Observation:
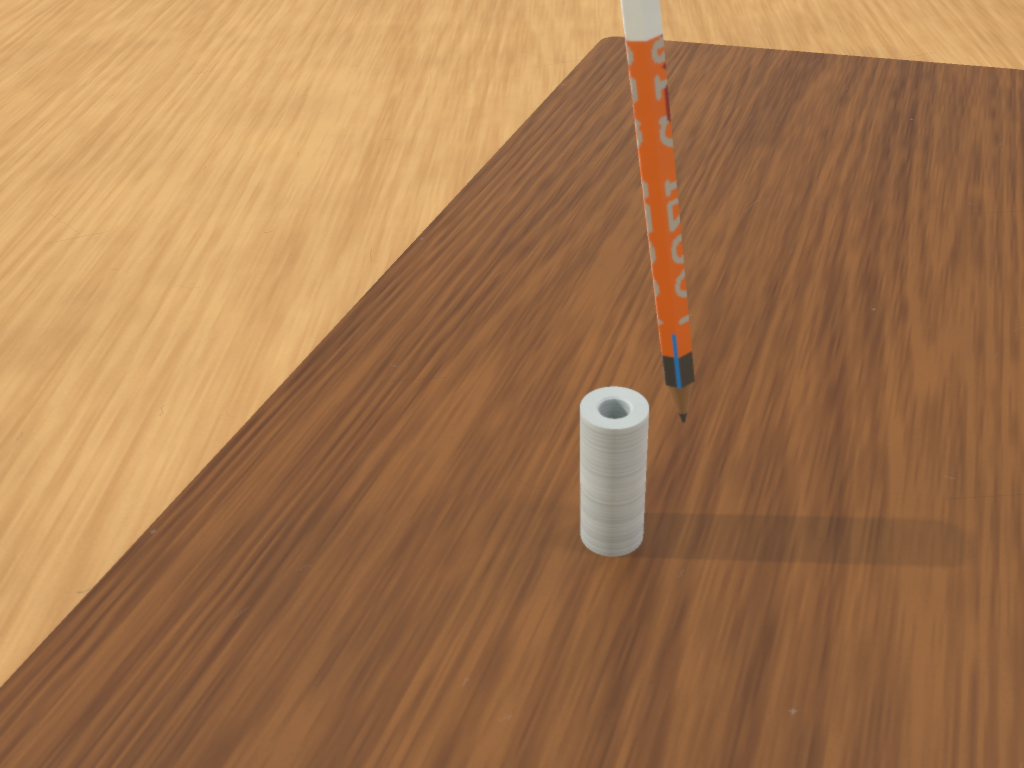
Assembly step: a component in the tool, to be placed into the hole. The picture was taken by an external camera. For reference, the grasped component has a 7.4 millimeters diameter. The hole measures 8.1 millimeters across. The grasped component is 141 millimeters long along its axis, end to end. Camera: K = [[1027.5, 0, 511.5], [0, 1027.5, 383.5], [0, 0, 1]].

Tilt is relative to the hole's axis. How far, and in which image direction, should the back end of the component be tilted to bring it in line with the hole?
7.6° to the right
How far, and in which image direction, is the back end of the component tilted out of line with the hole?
7.6° to the left
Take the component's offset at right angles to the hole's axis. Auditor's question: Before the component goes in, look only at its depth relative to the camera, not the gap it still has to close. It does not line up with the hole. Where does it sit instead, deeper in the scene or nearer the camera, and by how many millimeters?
Nearer the camera, 14 mm
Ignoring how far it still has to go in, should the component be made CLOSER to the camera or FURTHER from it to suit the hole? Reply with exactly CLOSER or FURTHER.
FURTHER
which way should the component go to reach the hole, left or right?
left
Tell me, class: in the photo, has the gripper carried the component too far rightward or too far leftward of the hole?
It has carried it too far rightward.
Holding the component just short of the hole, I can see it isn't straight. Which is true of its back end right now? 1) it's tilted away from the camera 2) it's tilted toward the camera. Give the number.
2
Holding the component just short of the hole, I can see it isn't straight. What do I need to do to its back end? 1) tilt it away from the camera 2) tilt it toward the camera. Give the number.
1
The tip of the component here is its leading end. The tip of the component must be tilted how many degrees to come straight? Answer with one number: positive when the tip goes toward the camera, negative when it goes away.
+3.1°
